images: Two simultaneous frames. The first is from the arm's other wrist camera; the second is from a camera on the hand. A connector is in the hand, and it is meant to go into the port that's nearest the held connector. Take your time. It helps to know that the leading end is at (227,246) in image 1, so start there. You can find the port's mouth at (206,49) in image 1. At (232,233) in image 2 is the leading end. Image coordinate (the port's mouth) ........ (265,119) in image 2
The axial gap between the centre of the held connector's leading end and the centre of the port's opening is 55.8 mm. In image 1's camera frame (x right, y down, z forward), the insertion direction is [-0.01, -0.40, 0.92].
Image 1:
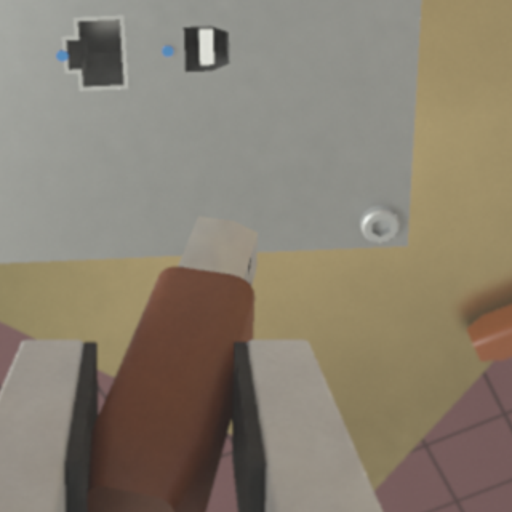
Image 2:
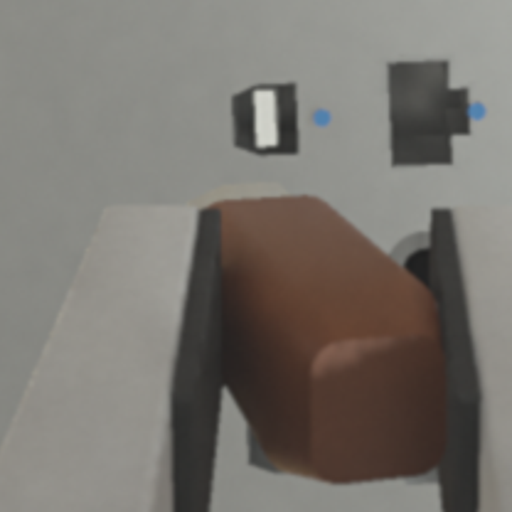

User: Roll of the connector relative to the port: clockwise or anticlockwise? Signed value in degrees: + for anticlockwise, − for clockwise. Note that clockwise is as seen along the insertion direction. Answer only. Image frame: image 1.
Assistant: -3
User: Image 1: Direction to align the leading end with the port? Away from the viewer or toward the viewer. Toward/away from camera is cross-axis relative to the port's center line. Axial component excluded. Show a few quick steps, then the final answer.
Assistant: Image 1: leading end at (227,246), port at (206,49)
Image 2: leading end at (232,233), port at (265,119)
Let g be the gap along the axis, d the offset away from image 1's camera, and s the offset to the right in image 1
s ≈ -0.3 mm
In image 1 it looks 24.2 mm out along the axis: 0.38 g + 0.92 d = 24.2
In image 2 it looks 9.4 mm out along the axis: 0.22 g - 0.92 d + 0.32 s = 9.4
Solving: g = 56.2 mm, d = 3.1 mm
Final answer: toward
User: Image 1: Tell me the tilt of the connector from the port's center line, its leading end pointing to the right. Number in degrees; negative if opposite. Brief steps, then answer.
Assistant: Leading end at (227,246)
30 mm back along its center line: (166,423)
If it were straight, that would be at (247,419)
The difference has a component of 81.7 px to the left
At about 10.34 px/mm, that's 81.7 / 10.34 = 7.9 mm
Its rear end leans asin(7.9 / 30) = 15° that way, so its leading end points to the right
Final answer: 15
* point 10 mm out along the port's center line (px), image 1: (209,72)
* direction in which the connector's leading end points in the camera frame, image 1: [0.25, -0.43, 0.87]
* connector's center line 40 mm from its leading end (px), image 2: (368,395)
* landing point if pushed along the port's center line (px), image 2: (264,93)
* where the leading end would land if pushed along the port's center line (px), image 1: (207,65)
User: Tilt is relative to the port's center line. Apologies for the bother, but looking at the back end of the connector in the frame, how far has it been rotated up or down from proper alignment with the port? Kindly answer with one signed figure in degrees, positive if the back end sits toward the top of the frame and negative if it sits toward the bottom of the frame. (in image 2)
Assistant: +3°
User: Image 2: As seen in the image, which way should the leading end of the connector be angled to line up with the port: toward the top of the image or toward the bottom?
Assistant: top
